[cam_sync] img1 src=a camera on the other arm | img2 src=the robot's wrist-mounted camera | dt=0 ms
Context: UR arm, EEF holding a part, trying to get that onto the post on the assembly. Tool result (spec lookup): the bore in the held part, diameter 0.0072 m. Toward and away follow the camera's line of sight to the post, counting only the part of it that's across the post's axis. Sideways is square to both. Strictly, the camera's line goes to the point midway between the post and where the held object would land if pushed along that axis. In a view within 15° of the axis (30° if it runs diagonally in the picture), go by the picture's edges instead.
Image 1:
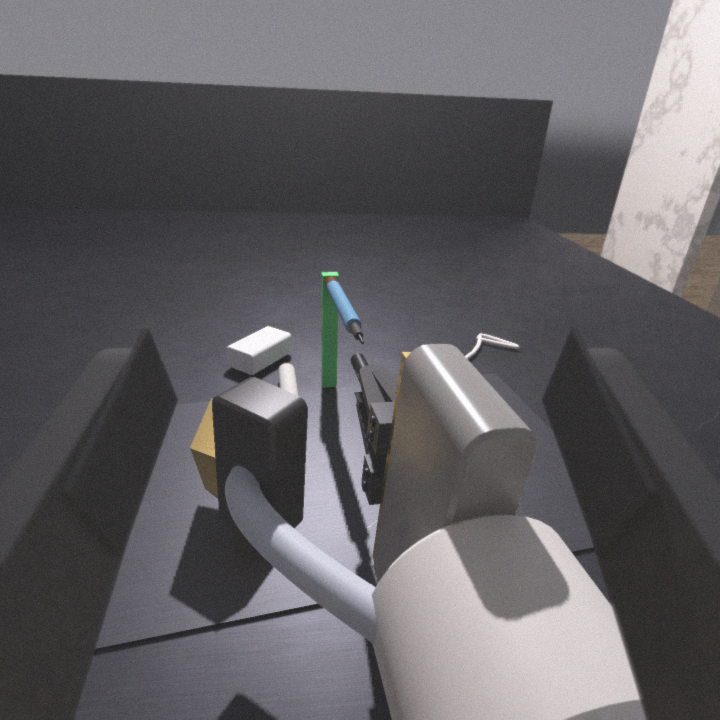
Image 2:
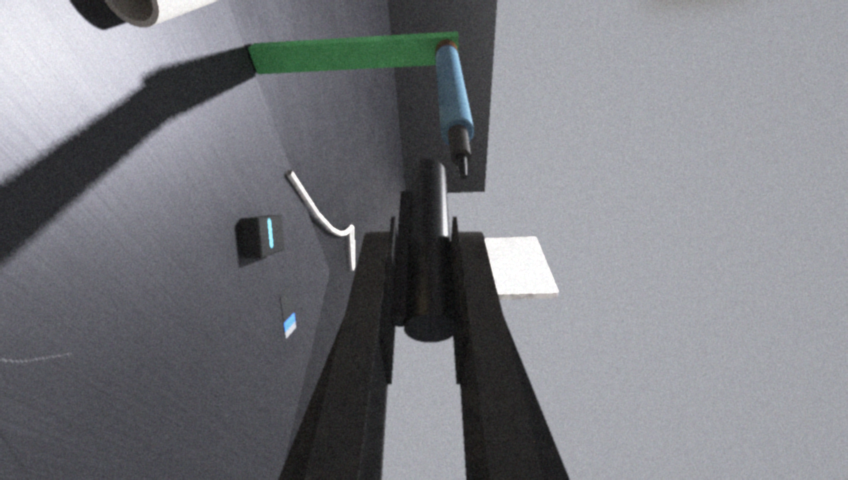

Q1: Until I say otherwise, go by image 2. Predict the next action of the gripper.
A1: Shift the part 10 mm right and 4 mm away from the camera. Then push it straight on.
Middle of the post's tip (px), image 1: [362, 342]
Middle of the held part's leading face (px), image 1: [357, 359]
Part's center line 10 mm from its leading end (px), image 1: [361, 367]
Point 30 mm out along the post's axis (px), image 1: [374, 365]
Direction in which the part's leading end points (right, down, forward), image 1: [-0.23, -0.47, 0.85]
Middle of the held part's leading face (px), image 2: [428, 173]
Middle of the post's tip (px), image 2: [463, 176]
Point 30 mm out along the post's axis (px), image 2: [474, 253]
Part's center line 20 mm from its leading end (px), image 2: [428, 221]
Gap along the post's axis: 3 mm
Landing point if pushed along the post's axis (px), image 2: [428, 167]
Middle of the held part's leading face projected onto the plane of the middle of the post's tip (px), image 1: [356, 357]
